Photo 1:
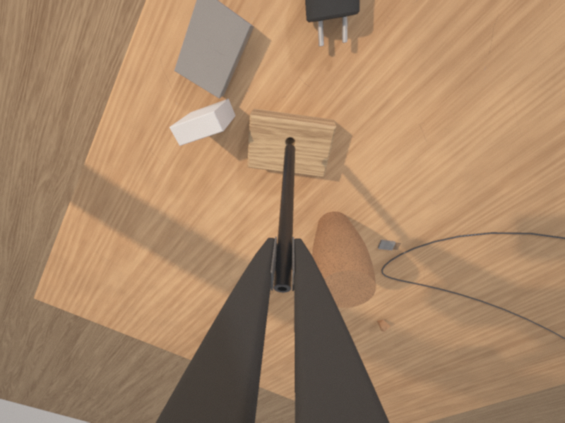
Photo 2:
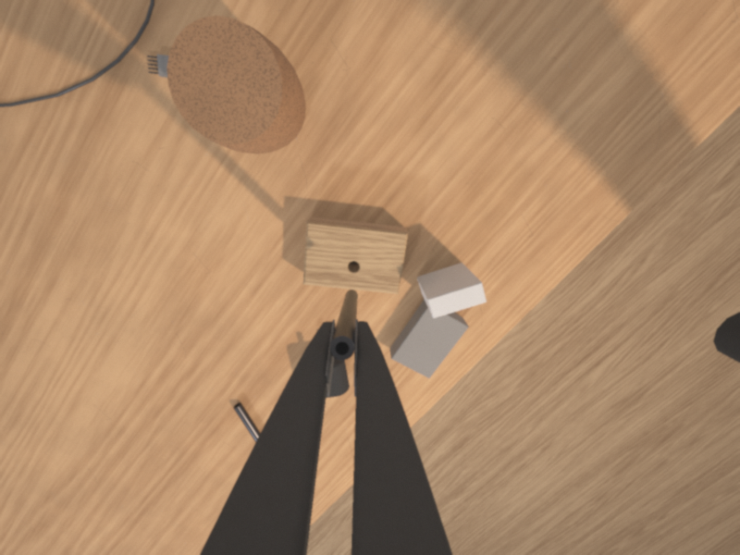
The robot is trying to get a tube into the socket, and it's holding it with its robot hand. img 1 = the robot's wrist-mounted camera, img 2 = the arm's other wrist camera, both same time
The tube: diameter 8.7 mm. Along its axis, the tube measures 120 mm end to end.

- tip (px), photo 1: (290, 148)
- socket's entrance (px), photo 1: (290, 142)
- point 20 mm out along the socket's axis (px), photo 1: (289, 150)
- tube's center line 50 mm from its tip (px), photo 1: (287, 191)
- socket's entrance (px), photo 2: (353, 266)
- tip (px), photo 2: (351, 295)
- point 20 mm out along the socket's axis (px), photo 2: (352, 274)
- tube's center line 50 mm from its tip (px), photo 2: (349, 309)
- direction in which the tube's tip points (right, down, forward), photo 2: [-0.03, -0.10, 0.99]
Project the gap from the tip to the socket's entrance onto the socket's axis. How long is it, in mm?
Can't tell exactly at this size: probably 37 to 63 mm. A closer look would settle it.
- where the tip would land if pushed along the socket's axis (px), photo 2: (353, 277)
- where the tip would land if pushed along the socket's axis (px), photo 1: (290, 133)
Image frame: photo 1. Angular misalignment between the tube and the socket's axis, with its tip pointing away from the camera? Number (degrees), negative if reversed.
-13
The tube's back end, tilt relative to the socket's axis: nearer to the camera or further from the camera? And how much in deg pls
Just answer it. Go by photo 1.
further, 13 deg
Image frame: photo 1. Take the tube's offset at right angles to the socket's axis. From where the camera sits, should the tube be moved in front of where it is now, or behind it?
behind
